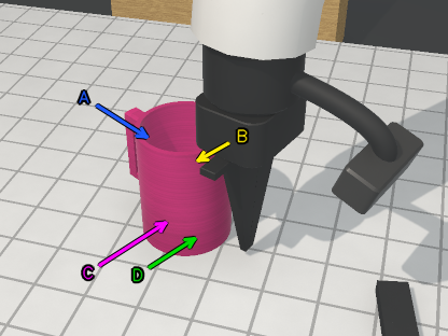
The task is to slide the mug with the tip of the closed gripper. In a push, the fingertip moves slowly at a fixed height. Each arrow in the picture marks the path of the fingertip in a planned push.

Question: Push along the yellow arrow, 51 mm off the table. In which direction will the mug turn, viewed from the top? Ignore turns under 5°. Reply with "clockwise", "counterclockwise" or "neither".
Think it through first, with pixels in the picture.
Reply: The push goes from [228, 143] to [198, 160].
In the picture, it goes mostly left.
The center of mass is at [179, 180]. Projected to the push's height, it's at [179, 169].
The push's line passes through the center of mass.
Pushing left, through the center of mass, slides it with almost no turn.
Answer: neither
